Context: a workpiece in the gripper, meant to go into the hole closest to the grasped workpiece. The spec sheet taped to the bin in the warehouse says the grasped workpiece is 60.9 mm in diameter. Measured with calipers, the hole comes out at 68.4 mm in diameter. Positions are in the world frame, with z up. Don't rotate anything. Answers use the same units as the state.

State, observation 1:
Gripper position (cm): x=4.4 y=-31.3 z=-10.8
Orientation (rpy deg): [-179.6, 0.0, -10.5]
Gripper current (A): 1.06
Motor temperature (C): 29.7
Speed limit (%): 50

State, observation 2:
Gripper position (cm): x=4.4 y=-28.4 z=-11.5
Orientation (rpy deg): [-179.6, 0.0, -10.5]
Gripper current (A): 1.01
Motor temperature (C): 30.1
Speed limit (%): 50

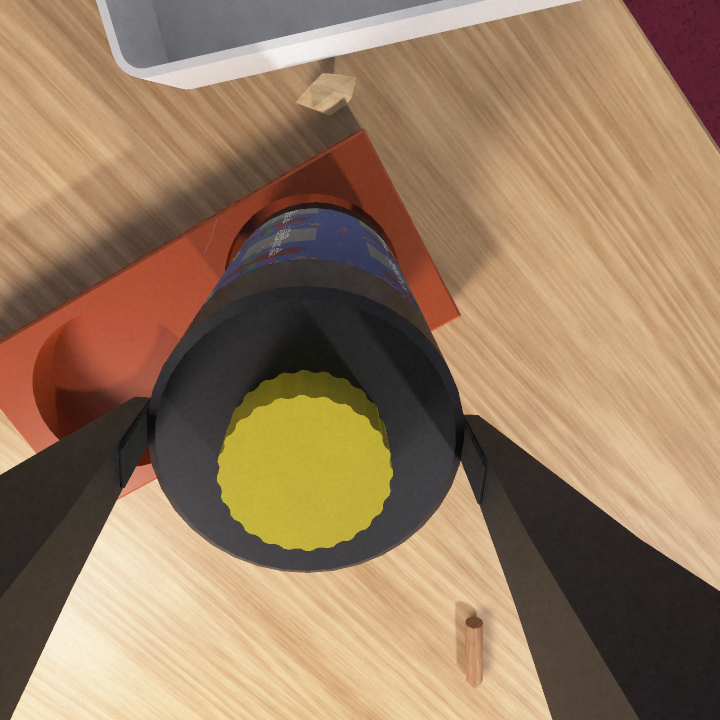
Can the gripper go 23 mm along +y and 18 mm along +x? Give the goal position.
x=6.2 y=-26.1 z=-11.5
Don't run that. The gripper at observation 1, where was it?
x=4.4 y=-31.3 z=-10.8
